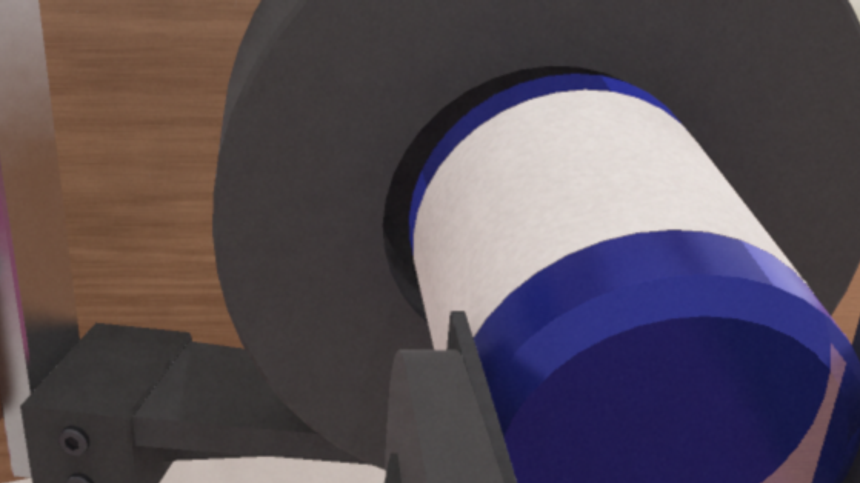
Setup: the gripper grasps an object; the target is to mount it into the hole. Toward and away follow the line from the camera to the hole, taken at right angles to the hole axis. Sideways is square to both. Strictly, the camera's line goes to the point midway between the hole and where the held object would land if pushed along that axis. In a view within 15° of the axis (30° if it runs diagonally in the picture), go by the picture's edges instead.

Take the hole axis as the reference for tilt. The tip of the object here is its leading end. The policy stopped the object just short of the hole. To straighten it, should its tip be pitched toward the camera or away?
Its tip should be pitched away from the camera.

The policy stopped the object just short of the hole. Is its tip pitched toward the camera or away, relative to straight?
Its tip is pitched toward the camera.

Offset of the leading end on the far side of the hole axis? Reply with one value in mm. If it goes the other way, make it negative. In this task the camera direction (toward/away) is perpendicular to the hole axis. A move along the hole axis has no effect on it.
-2.5

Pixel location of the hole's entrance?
(535, 219)

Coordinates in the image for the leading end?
(548, 206)

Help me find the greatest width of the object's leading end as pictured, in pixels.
254

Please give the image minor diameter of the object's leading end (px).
212

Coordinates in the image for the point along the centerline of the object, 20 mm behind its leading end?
(593, 302)

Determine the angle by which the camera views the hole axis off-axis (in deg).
24.4

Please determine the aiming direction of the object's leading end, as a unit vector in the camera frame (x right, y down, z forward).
[0.04, -0.58, 0.81]

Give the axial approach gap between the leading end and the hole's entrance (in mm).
4.1

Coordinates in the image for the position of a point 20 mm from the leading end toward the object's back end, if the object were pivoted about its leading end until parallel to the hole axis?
(592, 289)

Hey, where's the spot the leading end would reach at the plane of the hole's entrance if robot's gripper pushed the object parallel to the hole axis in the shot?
(541, 191)
